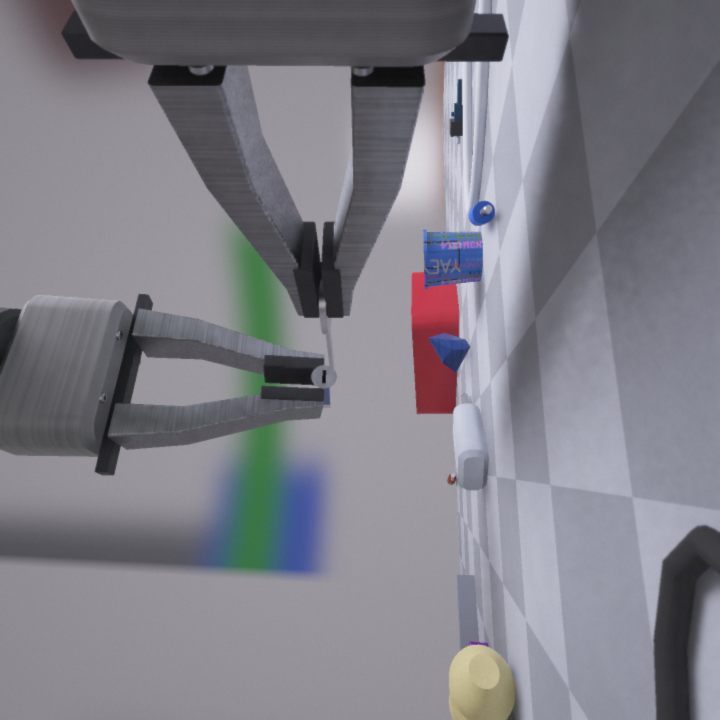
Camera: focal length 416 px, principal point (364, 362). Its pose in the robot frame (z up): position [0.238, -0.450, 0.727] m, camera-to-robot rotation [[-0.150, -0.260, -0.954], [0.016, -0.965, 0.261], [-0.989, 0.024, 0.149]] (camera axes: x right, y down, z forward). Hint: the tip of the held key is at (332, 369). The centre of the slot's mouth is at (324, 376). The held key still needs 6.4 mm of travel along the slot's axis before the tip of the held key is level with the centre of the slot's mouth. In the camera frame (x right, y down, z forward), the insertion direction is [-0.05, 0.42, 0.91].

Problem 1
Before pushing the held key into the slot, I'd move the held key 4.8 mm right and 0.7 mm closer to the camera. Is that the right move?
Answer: Not yet. That move goes the wrong way. Tilt the held key's tail end 22 degrees closer to the camera, pivoting on its tip. Shift the held key 4.8 mm left and 0.7 mm closer to the camera. Then guide it straight in.
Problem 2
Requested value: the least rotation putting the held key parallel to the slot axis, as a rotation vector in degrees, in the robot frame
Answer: [-5, 4, -21]
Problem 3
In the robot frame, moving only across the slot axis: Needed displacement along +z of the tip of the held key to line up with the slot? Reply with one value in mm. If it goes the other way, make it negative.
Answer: 4.5
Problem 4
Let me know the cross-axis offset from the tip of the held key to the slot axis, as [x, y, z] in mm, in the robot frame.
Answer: [1.1, -1.3, 4.5]
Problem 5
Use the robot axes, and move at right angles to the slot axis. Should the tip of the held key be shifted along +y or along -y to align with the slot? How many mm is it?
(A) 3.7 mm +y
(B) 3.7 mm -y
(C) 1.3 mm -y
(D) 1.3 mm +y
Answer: C
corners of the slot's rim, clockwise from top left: (322, 370), (326, 370), (326, 383), (322, 383)
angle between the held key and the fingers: 21 degrees
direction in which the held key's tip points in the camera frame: [0.03, 0.72, 0.69]
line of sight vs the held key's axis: 46 degrees
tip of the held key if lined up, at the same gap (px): (323, 371)
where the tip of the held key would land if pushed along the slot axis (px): (332, 374)
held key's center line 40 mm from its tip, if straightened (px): (330, 332)
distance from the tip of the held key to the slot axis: 4.8 mm
